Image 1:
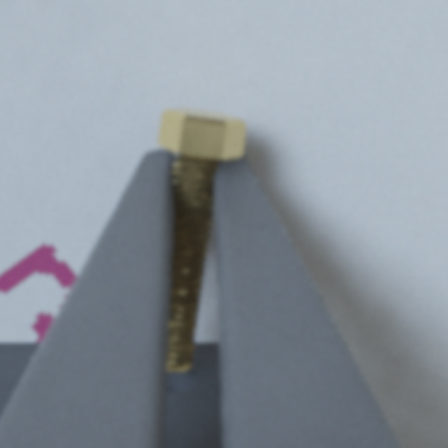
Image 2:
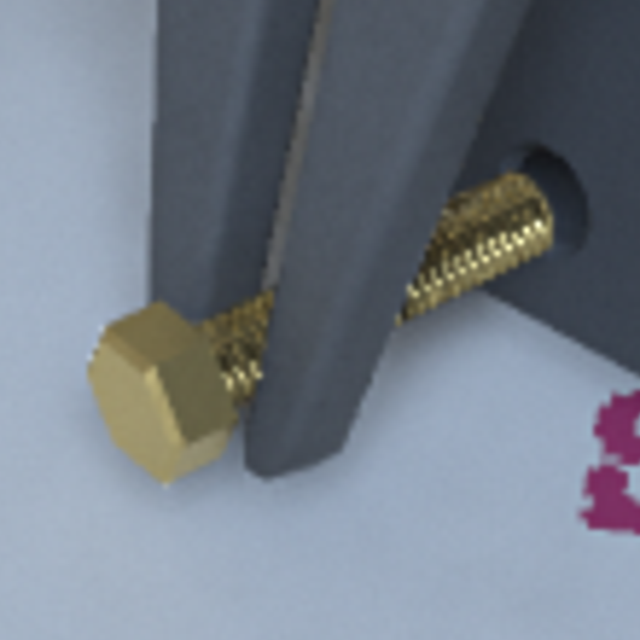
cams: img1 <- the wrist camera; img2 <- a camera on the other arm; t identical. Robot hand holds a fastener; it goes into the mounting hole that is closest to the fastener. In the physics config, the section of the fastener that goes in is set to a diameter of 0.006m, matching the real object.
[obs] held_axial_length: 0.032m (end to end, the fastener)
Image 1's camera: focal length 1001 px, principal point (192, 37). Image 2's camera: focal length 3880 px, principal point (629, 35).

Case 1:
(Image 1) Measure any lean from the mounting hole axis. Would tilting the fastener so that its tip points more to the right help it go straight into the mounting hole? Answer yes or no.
yes
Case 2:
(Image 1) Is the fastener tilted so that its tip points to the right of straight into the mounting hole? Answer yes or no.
no
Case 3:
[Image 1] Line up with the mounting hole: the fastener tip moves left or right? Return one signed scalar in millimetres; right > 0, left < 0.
0.2
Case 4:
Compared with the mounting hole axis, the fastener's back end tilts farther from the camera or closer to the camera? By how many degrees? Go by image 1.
7 degrees farther
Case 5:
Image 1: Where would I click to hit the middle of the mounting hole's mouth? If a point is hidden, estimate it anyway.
(170, 376)
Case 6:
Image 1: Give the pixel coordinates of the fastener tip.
(168, 363)
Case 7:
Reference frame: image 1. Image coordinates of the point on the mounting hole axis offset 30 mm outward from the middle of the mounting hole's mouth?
(169, 145)
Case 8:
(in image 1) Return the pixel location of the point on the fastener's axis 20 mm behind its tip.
(191, 207)
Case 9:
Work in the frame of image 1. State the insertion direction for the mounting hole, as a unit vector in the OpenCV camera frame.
[0.00, 0.99, 0.16]
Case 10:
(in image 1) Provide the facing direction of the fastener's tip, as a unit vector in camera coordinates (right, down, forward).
[-0.14, 0.99, 0.03]
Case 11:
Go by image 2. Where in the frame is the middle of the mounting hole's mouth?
(543, 201)
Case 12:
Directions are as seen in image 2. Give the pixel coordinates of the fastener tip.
(528, 210)
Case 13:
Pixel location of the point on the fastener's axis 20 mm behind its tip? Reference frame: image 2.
(284, 331)
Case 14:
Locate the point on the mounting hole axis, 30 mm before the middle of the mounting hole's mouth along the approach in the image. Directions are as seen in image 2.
(213, 364)
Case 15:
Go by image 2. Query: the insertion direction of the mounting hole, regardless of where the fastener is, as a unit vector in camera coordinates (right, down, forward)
[0.66, -0.31, 0.68]
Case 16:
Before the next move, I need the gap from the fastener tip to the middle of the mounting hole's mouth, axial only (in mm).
1.7
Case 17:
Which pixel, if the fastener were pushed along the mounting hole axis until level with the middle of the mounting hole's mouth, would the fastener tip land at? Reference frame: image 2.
(545, 202)
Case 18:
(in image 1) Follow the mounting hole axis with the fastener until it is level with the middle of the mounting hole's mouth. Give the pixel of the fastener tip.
(168, 376)
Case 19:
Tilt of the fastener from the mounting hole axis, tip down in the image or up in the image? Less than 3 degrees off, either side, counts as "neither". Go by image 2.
neither
